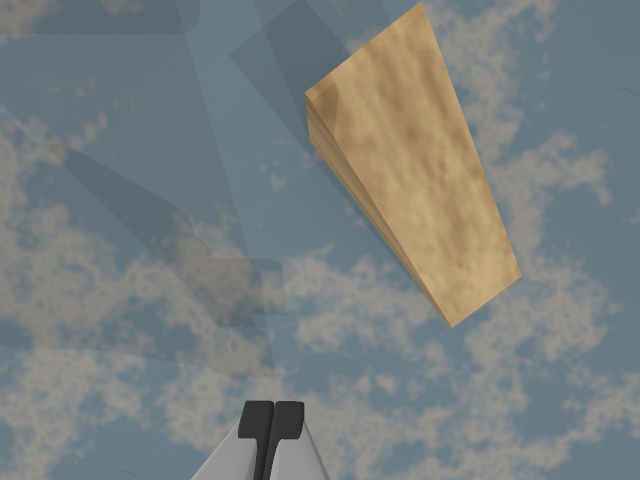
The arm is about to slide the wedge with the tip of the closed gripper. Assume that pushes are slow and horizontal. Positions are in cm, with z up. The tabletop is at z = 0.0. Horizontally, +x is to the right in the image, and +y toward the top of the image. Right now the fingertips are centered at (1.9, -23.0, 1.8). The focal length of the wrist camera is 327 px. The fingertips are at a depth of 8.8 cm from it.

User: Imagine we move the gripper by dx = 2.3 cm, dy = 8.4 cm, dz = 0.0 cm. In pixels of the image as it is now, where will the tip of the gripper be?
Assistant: (361, 99)

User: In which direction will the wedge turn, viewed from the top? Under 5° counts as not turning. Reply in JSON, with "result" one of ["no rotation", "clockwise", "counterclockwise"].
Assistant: {"result": "clockwise"}
